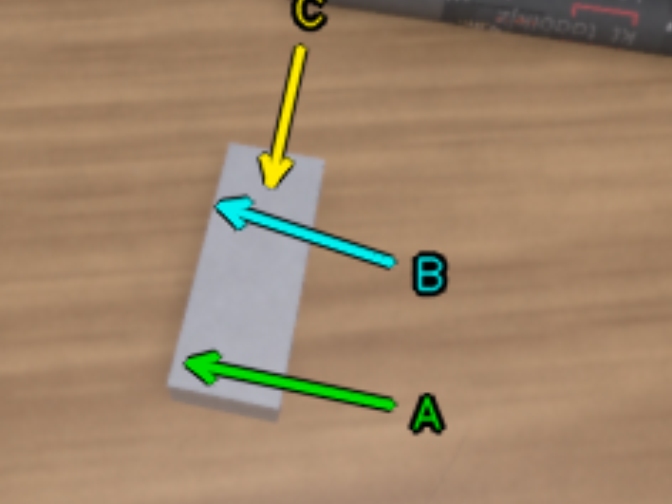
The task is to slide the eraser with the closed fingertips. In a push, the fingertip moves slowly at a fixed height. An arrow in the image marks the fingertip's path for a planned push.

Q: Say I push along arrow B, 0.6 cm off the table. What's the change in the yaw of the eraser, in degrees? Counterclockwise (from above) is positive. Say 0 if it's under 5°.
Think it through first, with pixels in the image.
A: The push goes from (390, 262) to (222, 206).
In the image, it goes mostly left.
The center of mass is at (252, 274).
The push's line passes above the center of mass.
Pushing left, above the center of mass, turns it counterclockwise.
Answer: 45
